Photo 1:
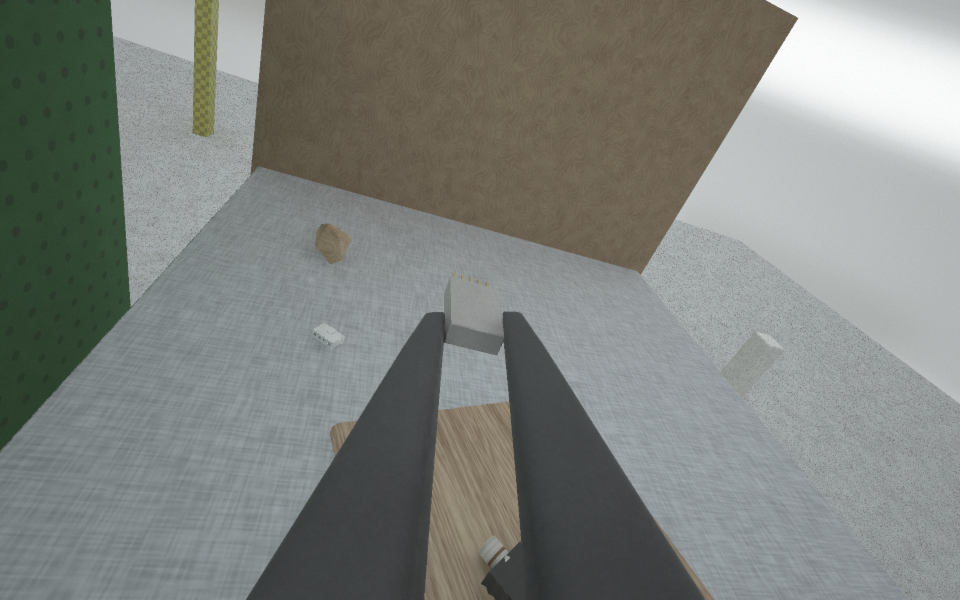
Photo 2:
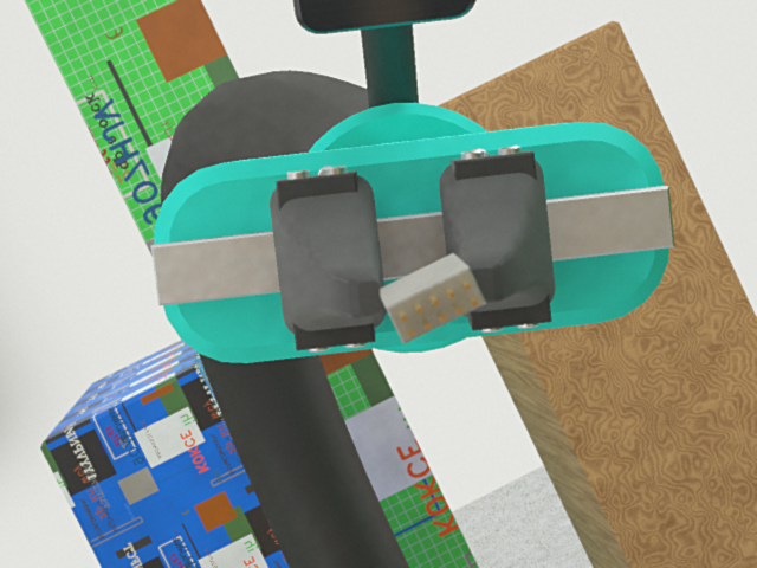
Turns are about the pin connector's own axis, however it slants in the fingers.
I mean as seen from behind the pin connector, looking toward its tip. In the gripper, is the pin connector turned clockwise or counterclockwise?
clockwise

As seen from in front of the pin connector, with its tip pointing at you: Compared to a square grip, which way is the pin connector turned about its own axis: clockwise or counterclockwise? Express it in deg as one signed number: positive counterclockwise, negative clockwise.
19

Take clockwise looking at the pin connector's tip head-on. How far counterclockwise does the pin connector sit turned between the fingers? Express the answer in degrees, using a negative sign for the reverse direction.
19
